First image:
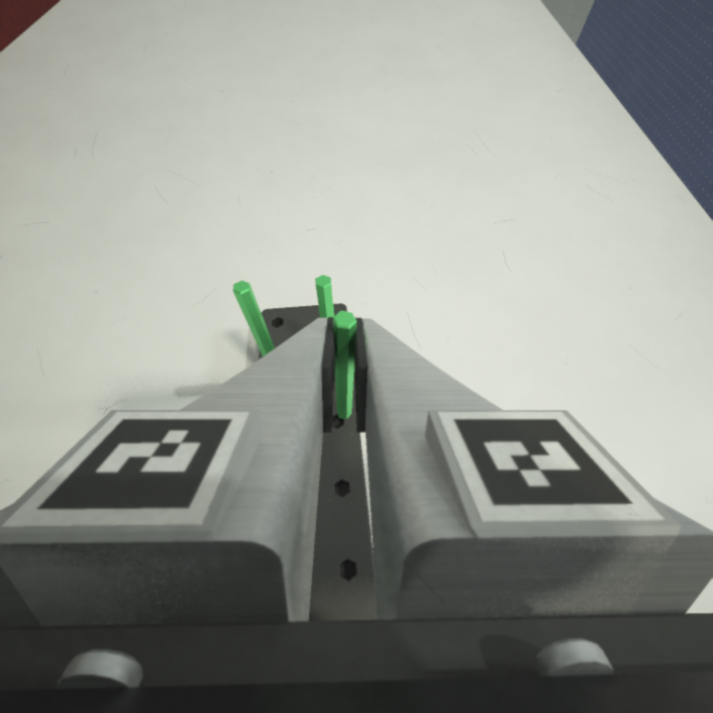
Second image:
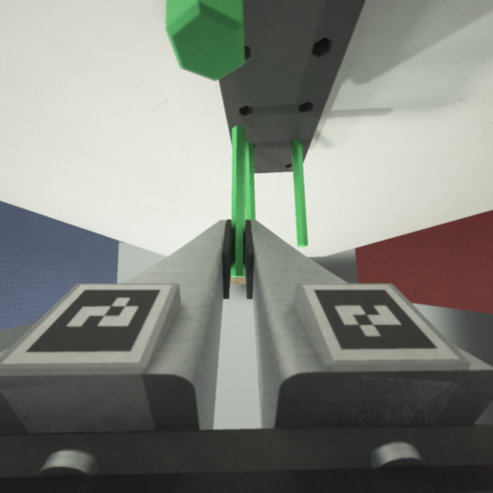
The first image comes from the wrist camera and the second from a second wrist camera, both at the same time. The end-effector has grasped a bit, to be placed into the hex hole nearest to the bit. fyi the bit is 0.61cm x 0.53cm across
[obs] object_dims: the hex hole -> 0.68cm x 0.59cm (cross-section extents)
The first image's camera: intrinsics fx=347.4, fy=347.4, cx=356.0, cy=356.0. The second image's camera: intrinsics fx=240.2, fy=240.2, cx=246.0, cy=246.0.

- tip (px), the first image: (344, 412)
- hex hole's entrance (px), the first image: (336, 421)
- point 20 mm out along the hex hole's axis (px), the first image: (334, 403)
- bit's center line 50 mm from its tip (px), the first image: (344, 350)
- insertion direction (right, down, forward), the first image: [0.00, 0.50, 0.87]
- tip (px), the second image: (238, 128)
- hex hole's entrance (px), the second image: (246, 111)
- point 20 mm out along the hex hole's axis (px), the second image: (247, 152)
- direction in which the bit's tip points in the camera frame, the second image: [0.00, -0.99, 0.14]
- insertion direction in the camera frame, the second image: [-0.03, -0.99, 0.14]
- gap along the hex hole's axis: 0.81 cm
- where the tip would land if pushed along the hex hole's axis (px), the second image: (238, 112)
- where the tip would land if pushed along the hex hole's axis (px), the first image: (344, 419)
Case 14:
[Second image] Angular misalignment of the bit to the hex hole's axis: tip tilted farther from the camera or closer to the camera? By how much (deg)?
0°
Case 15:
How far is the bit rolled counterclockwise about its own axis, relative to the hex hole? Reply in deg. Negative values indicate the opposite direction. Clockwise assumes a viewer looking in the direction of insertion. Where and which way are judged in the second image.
15
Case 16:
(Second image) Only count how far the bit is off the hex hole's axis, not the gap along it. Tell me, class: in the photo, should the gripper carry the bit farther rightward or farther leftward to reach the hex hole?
It should carry it farther rightward.
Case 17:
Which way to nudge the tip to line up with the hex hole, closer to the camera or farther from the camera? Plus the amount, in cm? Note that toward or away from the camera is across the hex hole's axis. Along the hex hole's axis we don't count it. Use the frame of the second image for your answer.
closer, 0.05 cm
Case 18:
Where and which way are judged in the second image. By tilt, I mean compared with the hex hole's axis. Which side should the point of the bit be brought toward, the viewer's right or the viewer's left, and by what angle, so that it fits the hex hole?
The viewer's left, 2°
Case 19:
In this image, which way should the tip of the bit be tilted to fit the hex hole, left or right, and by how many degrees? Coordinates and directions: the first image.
Right, 2 degrees
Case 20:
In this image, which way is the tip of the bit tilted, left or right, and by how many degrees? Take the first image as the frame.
Left, 2 degrees
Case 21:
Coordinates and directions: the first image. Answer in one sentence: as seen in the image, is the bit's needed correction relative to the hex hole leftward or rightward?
Its needed correction is leftward.
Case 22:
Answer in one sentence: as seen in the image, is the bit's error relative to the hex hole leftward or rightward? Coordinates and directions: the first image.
Its error is rightward.
